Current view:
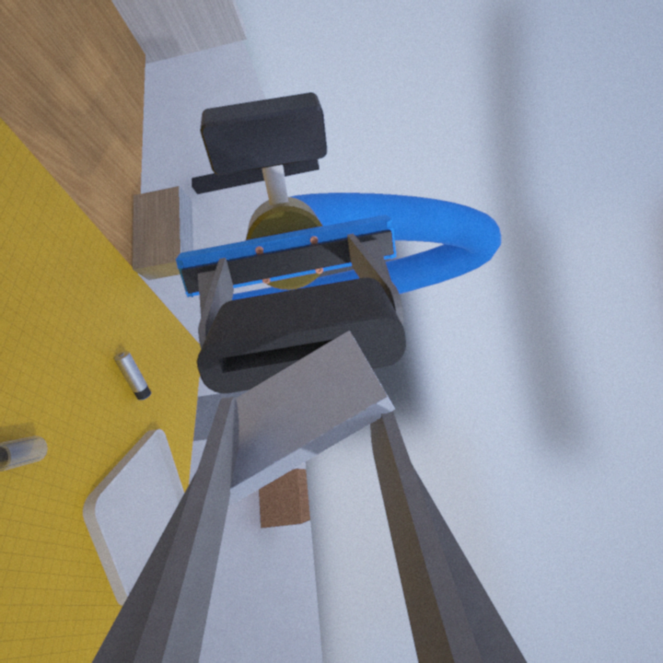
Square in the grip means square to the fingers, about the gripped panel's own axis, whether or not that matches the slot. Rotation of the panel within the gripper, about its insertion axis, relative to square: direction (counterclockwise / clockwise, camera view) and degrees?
counterclockwise, 30°
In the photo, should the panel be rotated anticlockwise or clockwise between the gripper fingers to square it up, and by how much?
It should be rotated 30° clockwise between the fingers.
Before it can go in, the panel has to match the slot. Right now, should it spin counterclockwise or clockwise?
clockwise
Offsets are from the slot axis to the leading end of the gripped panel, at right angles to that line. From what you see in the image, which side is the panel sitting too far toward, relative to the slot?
The right
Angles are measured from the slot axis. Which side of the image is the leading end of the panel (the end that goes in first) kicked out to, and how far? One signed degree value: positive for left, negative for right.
5°
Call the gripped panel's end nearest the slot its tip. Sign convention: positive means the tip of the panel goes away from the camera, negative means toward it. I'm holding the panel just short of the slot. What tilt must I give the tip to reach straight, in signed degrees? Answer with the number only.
-5
